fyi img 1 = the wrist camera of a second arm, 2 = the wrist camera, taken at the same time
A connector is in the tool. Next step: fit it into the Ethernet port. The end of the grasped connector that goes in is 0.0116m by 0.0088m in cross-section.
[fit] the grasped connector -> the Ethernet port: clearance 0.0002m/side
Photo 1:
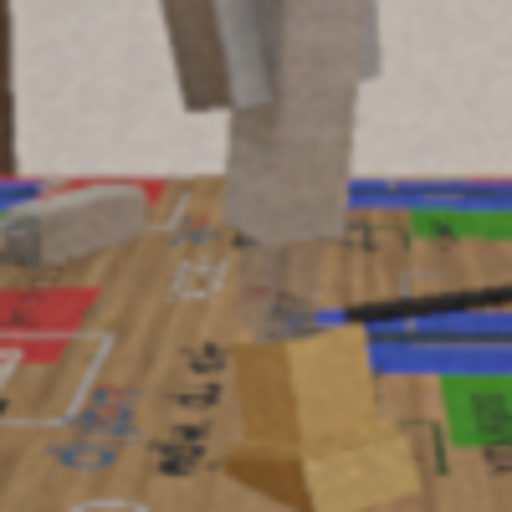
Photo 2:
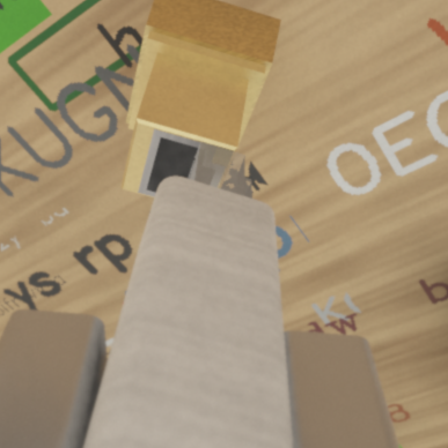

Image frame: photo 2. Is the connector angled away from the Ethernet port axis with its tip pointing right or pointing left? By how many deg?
Left, 1 degree

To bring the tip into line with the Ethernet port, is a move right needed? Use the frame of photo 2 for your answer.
No

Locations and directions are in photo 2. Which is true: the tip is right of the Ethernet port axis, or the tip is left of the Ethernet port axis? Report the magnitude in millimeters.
Right, 5.4 mm

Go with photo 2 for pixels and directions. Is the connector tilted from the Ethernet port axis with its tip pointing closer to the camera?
No

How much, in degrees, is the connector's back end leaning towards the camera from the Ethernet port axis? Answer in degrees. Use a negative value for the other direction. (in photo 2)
+21

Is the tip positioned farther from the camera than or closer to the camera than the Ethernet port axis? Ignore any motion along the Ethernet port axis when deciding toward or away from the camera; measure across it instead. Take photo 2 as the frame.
Closer

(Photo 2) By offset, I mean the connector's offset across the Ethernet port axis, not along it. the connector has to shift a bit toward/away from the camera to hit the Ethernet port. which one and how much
away, 1.9 mm

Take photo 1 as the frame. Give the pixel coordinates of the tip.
(275, 322)

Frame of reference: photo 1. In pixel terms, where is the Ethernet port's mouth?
(295, 332)

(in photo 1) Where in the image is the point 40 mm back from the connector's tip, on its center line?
(296, 66)

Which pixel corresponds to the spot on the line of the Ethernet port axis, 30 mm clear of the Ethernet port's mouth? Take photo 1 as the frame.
(267, 142)

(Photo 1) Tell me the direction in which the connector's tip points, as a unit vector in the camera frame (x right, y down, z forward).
[-0.09, 0.92, 0.39]

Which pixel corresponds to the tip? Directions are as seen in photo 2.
(210, 182)

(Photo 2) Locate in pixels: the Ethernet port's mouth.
(175, 170)

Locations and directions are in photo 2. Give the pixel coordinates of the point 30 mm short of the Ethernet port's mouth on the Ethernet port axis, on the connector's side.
(132, 346)

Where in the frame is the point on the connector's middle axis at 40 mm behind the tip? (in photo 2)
(189, 374)

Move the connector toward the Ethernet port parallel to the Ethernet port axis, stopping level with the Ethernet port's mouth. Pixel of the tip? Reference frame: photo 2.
(212, 169)

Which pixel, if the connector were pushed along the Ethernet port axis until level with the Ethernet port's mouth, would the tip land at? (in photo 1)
(277, 338)

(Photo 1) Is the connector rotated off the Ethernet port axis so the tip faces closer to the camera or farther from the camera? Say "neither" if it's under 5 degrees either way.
Farther

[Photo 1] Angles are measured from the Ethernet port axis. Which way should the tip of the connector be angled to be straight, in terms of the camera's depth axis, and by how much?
Toward the camera, 17°
